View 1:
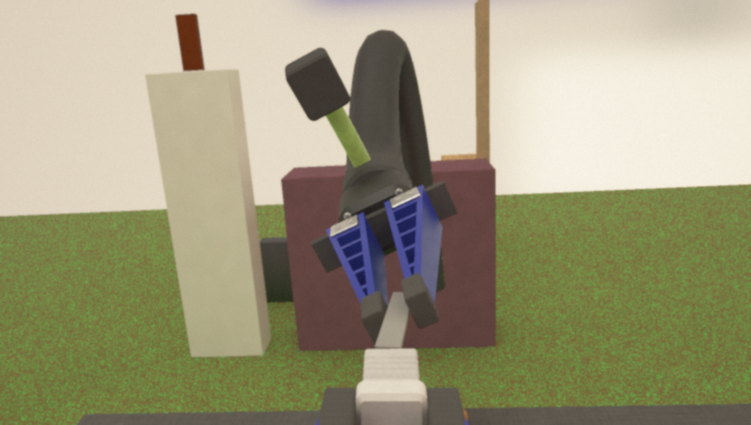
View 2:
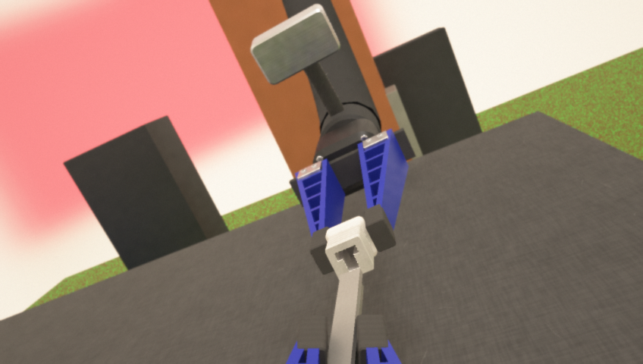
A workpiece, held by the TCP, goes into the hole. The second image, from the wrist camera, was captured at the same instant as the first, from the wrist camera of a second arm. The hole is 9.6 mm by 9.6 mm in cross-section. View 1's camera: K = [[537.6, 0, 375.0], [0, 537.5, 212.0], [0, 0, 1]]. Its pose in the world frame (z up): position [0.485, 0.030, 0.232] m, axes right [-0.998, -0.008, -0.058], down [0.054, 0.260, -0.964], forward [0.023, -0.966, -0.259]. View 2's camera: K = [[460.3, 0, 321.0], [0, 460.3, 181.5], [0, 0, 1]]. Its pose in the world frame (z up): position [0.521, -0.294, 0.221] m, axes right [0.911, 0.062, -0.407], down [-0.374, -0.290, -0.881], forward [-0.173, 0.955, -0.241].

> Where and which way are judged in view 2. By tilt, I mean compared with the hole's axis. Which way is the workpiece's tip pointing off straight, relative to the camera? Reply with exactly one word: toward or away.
toward
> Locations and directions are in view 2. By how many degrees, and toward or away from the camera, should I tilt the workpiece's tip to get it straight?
12 degrees, away from the camera.
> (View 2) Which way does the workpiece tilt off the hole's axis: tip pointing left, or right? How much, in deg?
right, 1°
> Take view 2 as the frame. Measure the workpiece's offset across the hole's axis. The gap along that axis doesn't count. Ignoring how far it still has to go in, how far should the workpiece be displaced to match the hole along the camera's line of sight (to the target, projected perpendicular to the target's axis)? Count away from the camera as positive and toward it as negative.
-2.9 mm
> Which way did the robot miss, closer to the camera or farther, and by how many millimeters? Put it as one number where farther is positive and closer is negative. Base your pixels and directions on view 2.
+2.9 mm
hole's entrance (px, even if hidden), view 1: (391, 371)
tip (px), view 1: (387, 358)
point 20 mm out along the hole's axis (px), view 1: (390, 335)
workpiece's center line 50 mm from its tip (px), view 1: (401, 308)
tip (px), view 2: (354, 279)
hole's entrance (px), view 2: (349, 259)
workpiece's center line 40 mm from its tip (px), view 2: (346, 357)
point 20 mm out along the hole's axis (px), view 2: (346, 280)
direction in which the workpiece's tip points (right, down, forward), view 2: [0.13, -0.42, 0.90]
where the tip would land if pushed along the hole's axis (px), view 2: (355, 266)
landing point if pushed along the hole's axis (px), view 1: (387, 382)
